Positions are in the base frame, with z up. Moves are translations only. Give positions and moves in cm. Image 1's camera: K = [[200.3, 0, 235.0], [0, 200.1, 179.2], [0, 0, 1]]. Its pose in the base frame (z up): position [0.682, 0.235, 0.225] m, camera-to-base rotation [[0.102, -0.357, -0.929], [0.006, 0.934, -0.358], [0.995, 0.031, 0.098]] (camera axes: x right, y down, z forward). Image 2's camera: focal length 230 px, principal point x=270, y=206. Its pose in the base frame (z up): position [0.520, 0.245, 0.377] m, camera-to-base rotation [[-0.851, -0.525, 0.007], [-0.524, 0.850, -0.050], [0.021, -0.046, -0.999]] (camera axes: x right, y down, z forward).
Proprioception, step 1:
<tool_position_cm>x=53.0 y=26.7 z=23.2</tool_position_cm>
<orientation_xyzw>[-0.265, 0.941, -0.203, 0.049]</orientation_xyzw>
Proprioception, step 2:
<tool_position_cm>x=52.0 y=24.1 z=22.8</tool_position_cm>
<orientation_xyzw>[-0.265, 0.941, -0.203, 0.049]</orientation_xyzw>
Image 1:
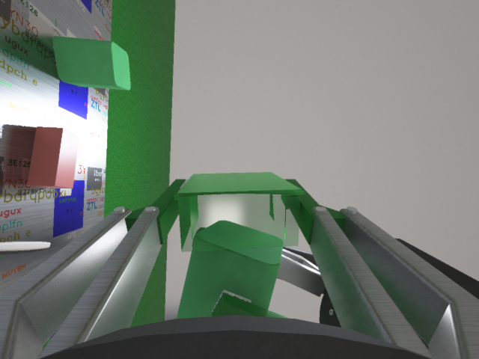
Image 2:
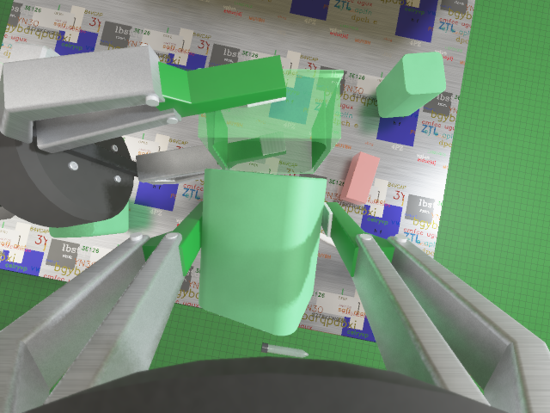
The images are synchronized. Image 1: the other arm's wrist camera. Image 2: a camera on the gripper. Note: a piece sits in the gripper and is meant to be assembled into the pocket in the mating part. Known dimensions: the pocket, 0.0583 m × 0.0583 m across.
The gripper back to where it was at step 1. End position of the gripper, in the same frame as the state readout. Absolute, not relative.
x=53.0 y=26.7 z=23.2
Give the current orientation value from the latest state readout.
[-0.265, 0.941, -0.203, 0.049]
